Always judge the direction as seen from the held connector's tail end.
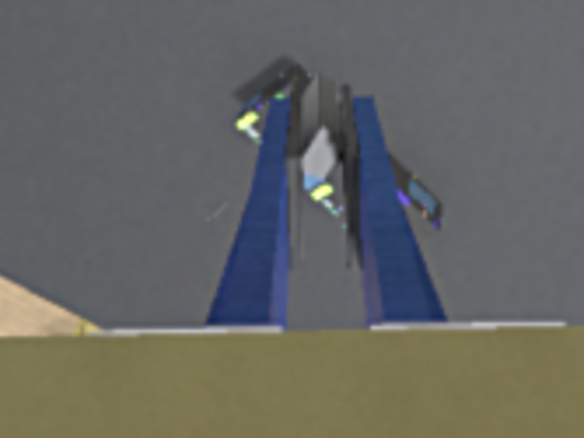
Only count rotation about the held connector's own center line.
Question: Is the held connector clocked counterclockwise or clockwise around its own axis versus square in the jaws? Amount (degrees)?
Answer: clockwise, 31°
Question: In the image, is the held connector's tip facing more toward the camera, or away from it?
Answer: away
